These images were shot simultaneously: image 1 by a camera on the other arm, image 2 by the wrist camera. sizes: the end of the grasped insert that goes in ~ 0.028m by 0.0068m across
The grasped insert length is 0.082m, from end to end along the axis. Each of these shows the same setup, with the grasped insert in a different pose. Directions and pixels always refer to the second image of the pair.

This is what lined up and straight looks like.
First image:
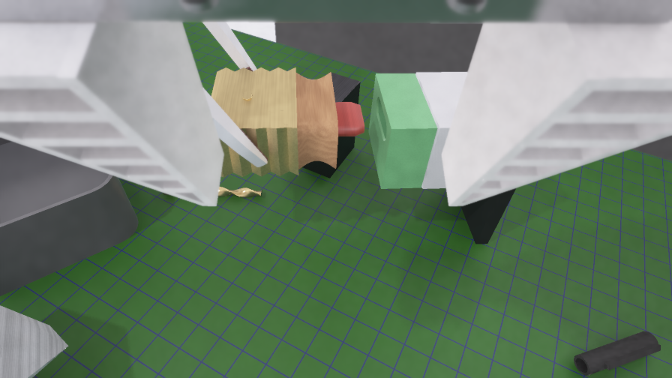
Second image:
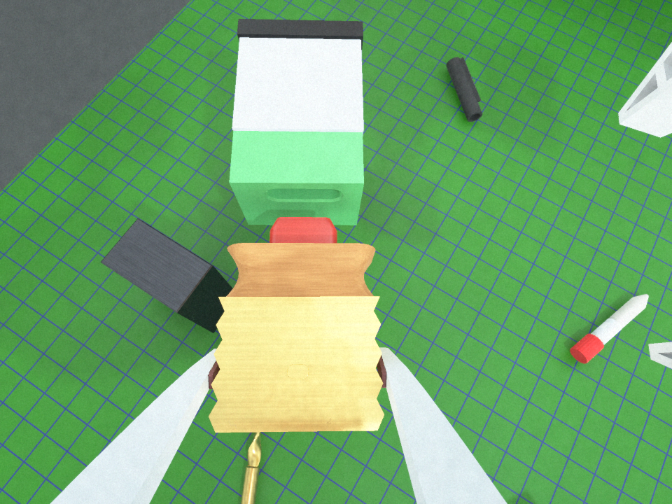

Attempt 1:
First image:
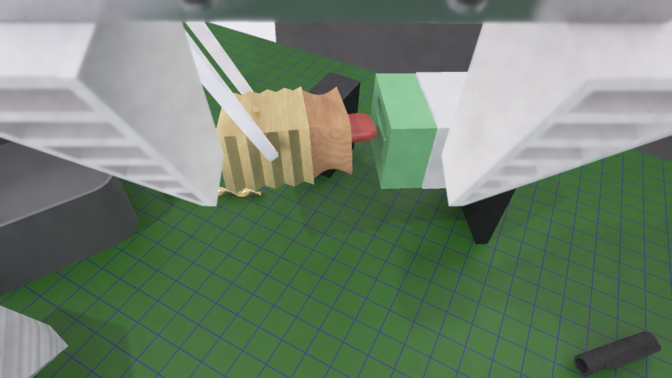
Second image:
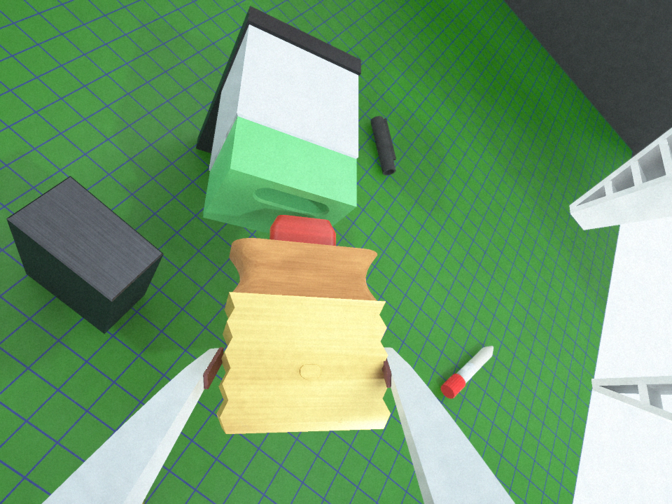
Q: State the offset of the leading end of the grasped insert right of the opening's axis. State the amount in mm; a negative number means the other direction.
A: 5.3
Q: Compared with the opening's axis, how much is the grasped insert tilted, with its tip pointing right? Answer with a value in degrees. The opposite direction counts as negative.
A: -2
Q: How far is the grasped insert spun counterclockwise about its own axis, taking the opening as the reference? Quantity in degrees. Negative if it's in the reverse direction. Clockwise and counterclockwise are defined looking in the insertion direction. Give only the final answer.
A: 12
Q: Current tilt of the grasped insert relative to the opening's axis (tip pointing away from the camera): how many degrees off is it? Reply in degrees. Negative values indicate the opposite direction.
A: -4
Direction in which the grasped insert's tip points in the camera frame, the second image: [-0.01, -0.95, 0.31]
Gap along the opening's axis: 6.0 mm

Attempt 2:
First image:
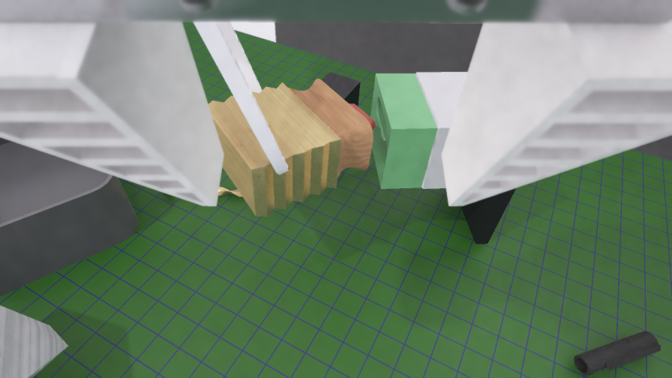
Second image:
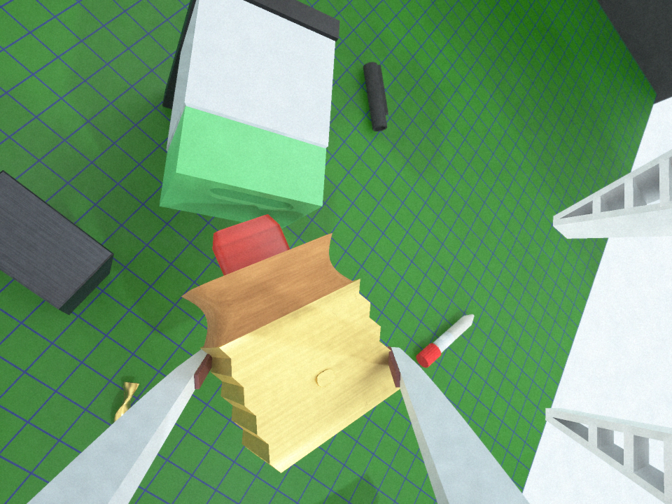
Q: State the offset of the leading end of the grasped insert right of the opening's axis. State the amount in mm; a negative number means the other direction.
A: -2.8
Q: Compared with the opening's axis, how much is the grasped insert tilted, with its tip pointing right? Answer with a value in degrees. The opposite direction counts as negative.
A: -29
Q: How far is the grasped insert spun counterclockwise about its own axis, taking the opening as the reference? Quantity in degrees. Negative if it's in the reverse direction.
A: 1
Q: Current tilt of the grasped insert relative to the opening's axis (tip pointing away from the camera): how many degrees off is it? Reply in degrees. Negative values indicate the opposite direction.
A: -6
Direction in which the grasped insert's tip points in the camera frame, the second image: [-0.39, -0.92, -0.02]
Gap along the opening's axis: 9.9 mm
